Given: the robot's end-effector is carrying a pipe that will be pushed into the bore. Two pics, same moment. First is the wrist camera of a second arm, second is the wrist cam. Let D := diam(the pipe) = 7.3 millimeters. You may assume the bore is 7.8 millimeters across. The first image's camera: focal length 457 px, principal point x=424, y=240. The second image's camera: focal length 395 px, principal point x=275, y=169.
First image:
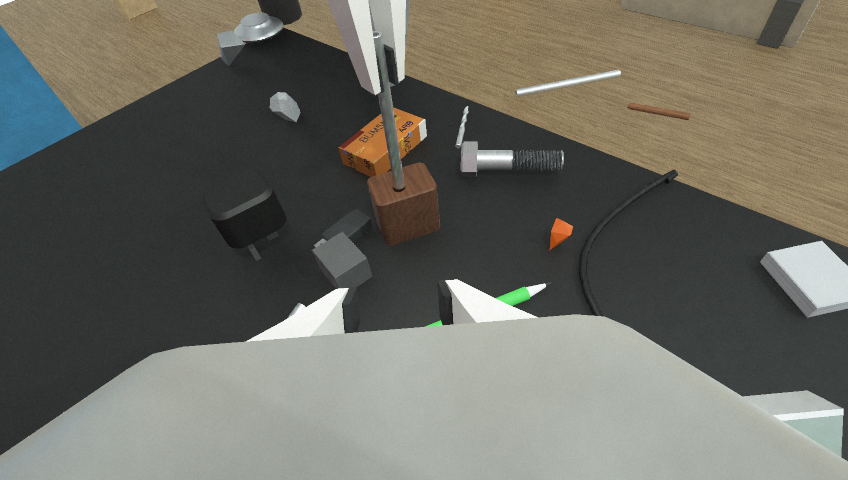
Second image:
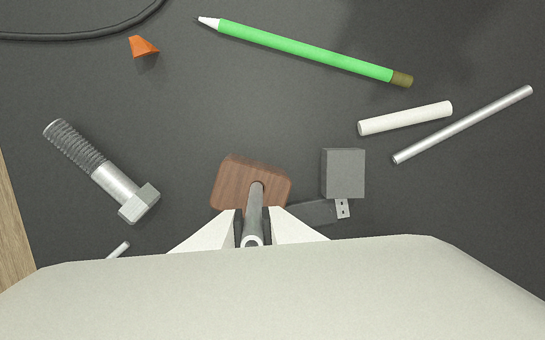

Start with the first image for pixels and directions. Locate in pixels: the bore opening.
x=398, y=187

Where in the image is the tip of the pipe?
x=399, y=185

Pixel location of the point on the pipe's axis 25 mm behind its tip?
x=394, y=155

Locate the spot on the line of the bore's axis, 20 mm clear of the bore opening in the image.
x=394, y=164

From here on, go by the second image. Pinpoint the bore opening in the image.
x=257, y=188

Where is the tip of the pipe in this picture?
x=256, y=188

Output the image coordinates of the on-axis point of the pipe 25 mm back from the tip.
x=255, y=197

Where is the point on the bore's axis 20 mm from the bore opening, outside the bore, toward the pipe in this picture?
x=257, y=194

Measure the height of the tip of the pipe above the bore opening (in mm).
1.6

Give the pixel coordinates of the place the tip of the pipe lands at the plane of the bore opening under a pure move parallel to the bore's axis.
x=256, y=187

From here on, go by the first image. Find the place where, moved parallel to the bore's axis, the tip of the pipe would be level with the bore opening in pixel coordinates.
x=399, y=187

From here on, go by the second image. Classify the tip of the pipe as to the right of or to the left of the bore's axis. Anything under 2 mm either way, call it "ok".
ok

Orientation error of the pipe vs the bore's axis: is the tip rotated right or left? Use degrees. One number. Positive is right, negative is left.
+1
